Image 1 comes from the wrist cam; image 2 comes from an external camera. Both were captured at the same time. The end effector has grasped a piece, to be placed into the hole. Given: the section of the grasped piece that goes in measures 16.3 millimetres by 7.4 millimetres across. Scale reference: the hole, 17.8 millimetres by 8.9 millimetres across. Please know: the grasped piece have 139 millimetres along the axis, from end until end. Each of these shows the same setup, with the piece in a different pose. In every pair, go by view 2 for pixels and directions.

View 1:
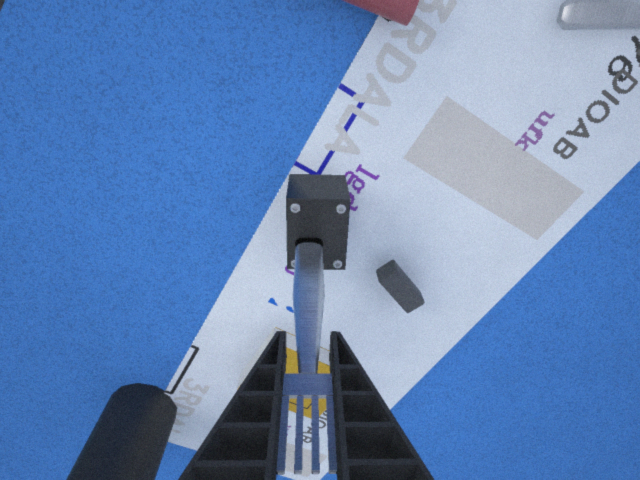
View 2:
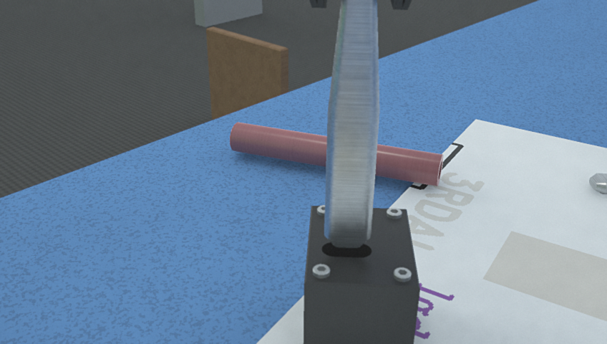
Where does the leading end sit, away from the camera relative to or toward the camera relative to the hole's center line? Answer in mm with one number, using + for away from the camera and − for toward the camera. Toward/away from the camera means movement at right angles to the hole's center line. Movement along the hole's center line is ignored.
0.0
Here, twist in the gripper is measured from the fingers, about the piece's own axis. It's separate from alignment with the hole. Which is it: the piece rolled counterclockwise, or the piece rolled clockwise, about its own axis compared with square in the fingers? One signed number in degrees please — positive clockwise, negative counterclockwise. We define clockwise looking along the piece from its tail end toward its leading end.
0.0
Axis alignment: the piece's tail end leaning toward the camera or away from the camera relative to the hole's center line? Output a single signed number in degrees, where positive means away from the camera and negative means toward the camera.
0.0
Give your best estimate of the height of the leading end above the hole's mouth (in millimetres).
2.4

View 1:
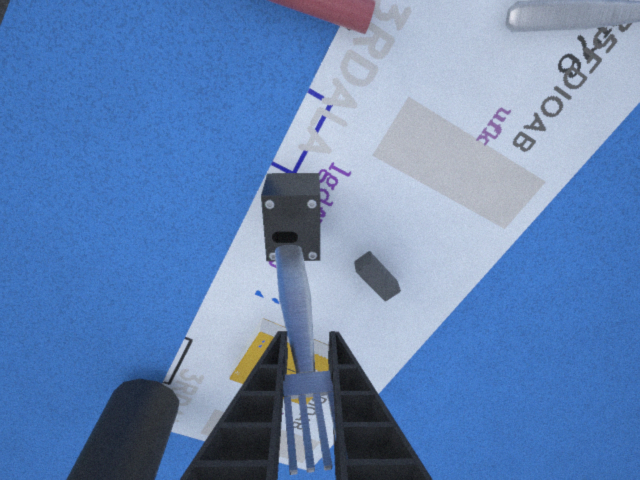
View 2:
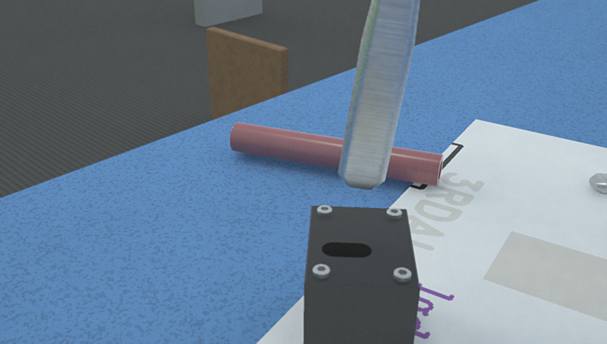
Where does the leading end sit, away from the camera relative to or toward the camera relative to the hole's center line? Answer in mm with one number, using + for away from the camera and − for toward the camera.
5.3
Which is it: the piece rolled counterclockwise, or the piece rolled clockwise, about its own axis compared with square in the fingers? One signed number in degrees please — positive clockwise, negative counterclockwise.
-0.1
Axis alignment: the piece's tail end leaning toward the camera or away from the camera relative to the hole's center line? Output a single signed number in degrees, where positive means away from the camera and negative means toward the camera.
1.1
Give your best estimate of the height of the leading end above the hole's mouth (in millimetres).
23.3

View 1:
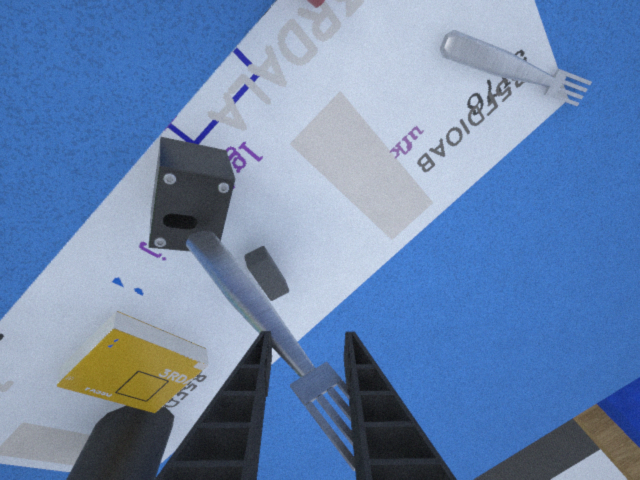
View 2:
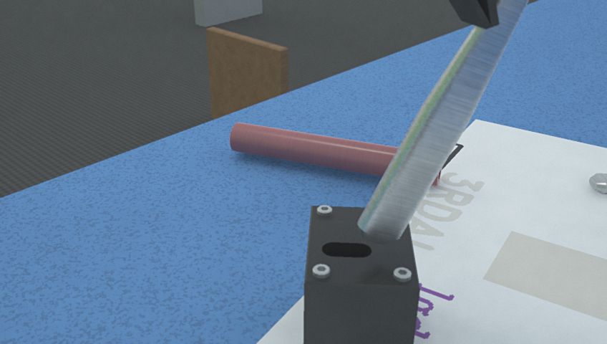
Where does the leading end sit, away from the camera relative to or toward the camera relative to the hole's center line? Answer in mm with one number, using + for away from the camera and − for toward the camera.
-2.6
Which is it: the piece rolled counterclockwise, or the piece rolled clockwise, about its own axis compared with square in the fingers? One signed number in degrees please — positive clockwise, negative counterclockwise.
8.0
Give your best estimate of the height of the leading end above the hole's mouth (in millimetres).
7.3

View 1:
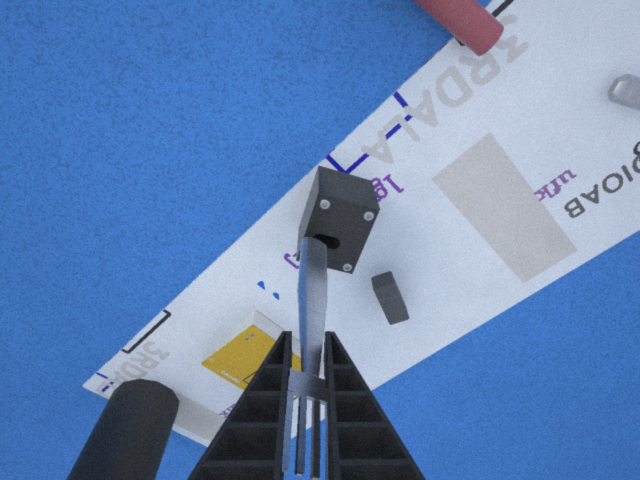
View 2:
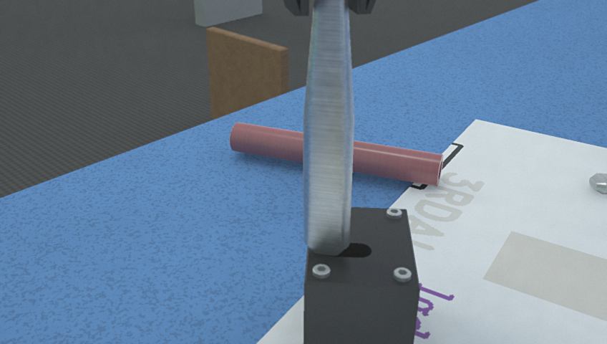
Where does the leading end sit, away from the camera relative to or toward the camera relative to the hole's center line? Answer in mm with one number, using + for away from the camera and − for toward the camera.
-2.0
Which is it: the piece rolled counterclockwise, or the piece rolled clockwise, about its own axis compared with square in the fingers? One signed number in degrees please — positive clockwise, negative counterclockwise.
25.2
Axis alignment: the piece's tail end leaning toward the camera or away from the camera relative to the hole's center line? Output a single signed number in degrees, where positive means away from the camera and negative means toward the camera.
0.6
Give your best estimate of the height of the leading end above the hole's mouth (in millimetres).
0.4
